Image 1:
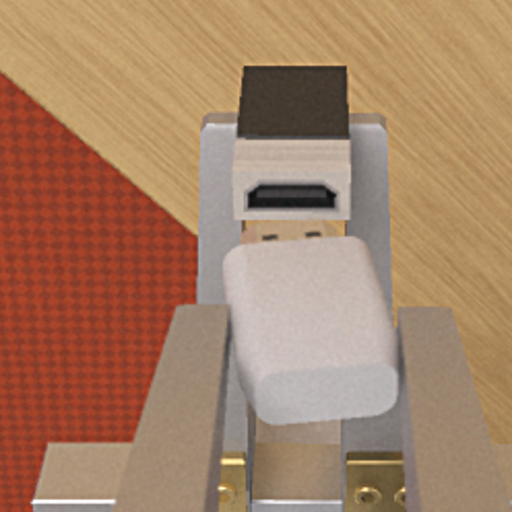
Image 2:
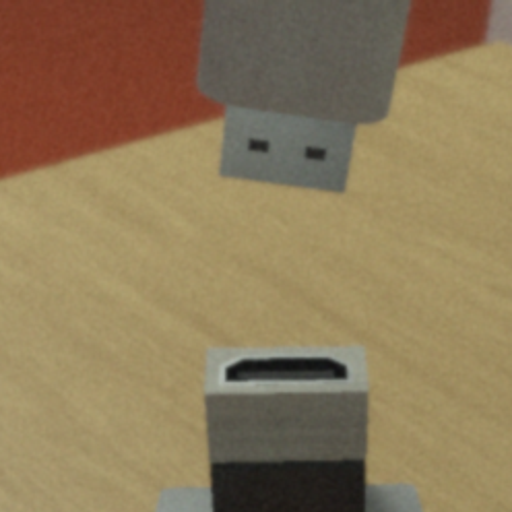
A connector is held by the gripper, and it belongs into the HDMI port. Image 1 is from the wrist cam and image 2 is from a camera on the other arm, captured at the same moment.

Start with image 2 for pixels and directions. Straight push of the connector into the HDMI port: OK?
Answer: No. Tilt the connector's rear end 9 degrees left and 2 degrees towards the camera, pivoting on its tip. Move the connector 7 mm towards the camera. Then push it straight in.
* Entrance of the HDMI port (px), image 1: (291, 196)
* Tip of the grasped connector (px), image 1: (287, 233)
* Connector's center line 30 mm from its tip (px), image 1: (318, 360)
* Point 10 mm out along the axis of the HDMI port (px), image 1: (290, 231)
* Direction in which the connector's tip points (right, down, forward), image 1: [-0.15, -0.58, 0.80]
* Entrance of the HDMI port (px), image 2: (286, 369)
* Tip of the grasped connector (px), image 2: (281, 178)
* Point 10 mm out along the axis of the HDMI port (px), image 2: (284, 295)
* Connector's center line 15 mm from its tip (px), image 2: (301, 43)
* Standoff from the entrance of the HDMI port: 21 mm
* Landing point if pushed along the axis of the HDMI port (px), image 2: (284, 336)
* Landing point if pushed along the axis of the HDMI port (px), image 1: (290, 158)
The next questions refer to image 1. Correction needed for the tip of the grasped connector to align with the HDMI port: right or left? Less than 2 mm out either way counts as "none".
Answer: none
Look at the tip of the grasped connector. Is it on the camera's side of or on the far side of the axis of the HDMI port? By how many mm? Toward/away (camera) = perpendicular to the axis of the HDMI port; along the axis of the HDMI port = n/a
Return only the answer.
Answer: Camera's side, 7 mm
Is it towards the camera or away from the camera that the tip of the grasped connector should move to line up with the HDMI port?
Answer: Away
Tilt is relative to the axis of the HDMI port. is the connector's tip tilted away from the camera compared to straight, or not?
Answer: yes
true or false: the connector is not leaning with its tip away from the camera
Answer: false
